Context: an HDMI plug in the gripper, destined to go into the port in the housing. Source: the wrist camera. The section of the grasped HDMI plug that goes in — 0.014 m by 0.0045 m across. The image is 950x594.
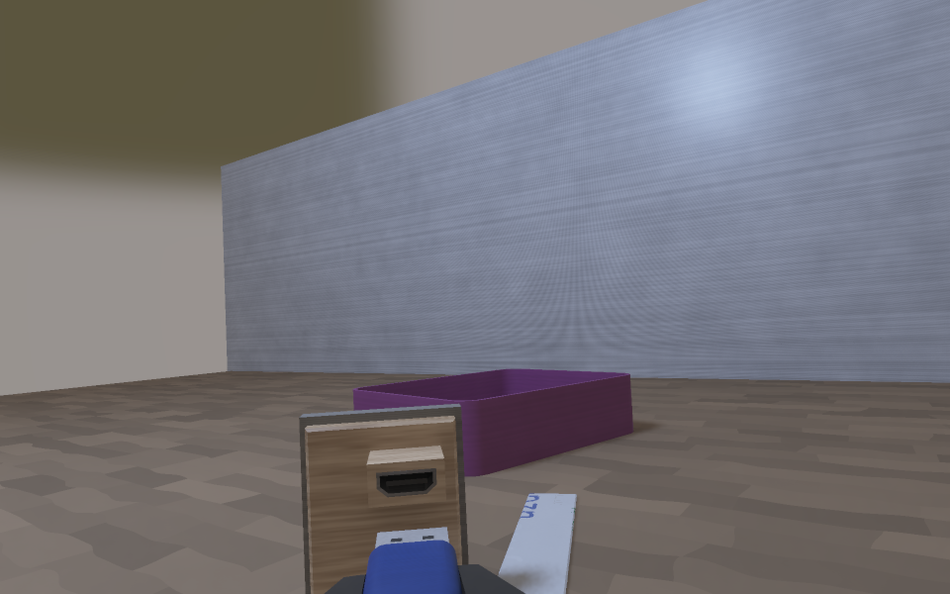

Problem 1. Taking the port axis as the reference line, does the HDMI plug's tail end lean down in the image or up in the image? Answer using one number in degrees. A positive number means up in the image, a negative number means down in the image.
-5
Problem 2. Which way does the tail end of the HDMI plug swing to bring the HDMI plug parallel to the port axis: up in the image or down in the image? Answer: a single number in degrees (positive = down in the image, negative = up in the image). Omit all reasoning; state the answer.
-5
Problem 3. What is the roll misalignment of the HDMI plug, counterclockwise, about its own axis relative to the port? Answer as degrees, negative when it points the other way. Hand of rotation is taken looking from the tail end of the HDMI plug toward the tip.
0
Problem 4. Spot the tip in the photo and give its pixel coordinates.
x=412, y=540
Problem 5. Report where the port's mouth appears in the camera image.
x=406, y=483
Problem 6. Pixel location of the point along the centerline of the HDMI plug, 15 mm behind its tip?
x=412, y=578
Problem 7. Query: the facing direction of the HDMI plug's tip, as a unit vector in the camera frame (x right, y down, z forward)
[-0.10, -0.04, 0.99]
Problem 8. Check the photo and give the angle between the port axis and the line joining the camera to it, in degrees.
15°
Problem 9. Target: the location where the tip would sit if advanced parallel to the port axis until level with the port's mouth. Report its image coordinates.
x=410, y=484
